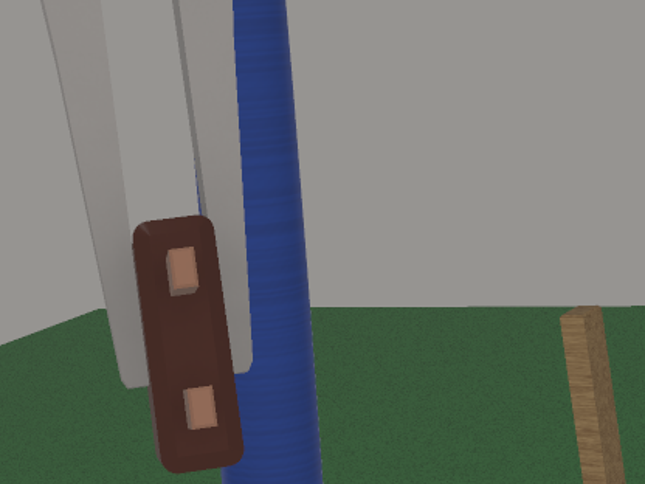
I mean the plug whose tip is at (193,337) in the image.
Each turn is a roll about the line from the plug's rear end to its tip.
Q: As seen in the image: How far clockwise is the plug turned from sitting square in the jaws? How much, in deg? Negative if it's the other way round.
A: 0
